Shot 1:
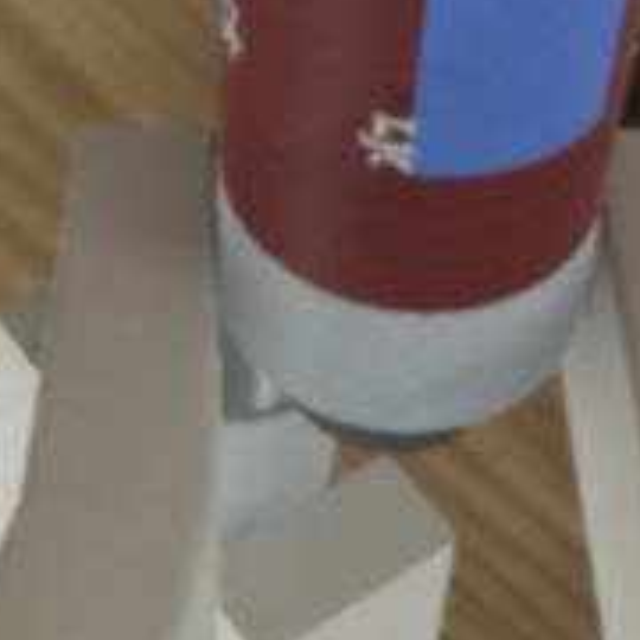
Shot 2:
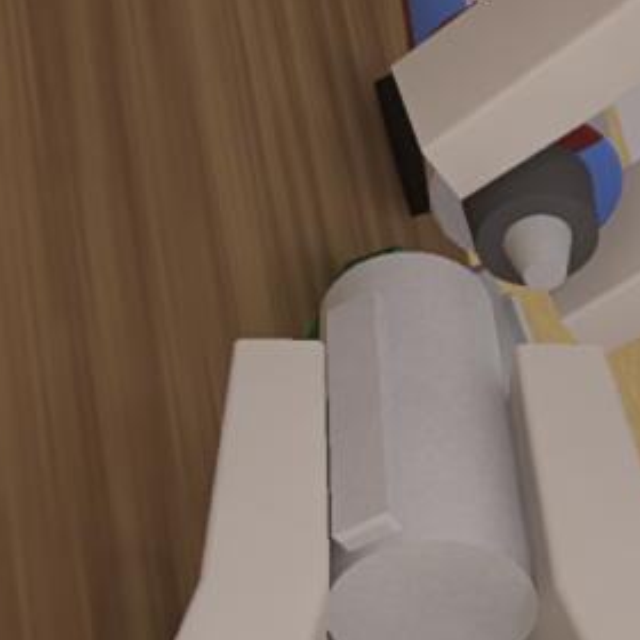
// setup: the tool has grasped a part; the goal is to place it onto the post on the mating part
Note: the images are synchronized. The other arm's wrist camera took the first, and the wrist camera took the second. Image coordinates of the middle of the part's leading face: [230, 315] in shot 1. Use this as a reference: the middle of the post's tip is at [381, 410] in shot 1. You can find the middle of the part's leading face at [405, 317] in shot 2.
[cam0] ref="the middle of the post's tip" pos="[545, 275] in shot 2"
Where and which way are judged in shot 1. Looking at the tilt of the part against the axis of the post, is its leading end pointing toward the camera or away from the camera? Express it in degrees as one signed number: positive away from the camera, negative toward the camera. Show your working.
Leading end at [230, 315]
10 mm back along its center line: [219, 393]
If it were straight, that would be at [227, 392]
The difference has a component of 1.8 px toward the camera
At about 10.92 px/mm, that's 1.8 / 10.92 = 0.2 mm
Its tail end leans asin(0.2 / 10) = 1° that way, so its leading end points away from the camera
Answer: 1
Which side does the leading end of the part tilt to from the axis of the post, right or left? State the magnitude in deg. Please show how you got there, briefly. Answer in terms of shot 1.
Leading end at [230, 315]
10 mm back along its center line: [219, 393]
If it were straight, that would be at [227, 392]
The difference has a component of 8.0 px left
At about 12.96 px/mm, that's 8.0 / 12.96 = 0.6 mm
Its tail end leans asin(0.6 / 10) = 3° that way, so its leading end points right
Answer: right, 3°
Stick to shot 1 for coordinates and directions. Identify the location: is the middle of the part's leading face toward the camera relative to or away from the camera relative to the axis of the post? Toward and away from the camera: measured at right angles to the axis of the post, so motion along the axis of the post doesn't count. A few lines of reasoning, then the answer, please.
Shot 1: leading end at [230, 315], post at [381, 410]
Shot 2: leading end at [405, 317], post at [545, 275]
Let g be the gap along the axis, d the offset away from shot 1's camera, and s the offset to the right in shot 1
s ≈ -11.2 mm
In shot 1 it looks -5.4 mm out along the axis: 0.56 g - 0.83 d - 0.05 s = -5.4
In shot 2 it looks 1.5 mm out along the axis: 0.7 g + 0.3 d + 0.65 s = 1.5
Solving: g = 7.3 mm, d = 12.1 mm
Answer: away
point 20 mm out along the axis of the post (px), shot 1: [362, 564]
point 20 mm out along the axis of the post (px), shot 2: [574, 407]
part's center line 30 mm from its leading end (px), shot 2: [424, 529]
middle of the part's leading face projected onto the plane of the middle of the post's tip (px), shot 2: [400, 272]
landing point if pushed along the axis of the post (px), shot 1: [232, 254]
